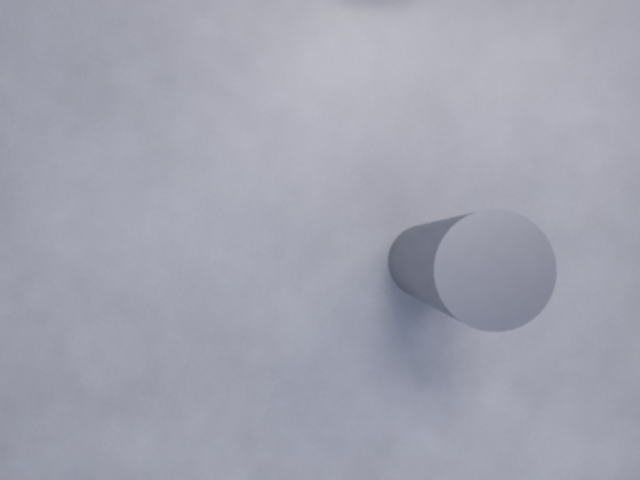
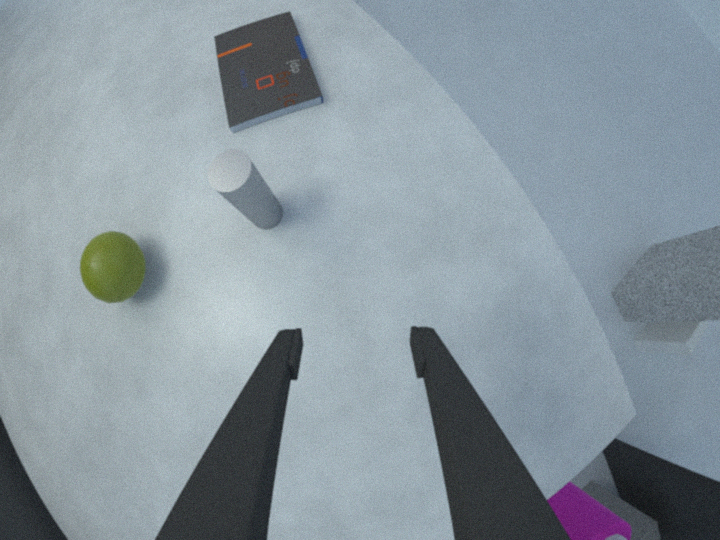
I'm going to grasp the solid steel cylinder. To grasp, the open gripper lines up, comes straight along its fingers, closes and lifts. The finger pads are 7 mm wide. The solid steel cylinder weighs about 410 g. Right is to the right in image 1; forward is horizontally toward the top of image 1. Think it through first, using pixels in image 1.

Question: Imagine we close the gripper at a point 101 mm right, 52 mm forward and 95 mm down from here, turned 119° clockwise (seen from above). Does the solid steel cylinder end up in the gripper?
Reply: Open fingertips: (406, 217) and (499, 301)
Their height above the table: 50 mm
Way in: clear.
The fingers overlap it by 27 mm from their tips.
Width at the pads: 26 mm
Once gripped, the pads press on it head-on.
Weight: about 410 g
Center of mass: (450, 264)
The pads can hold that.
Answer: Yes.
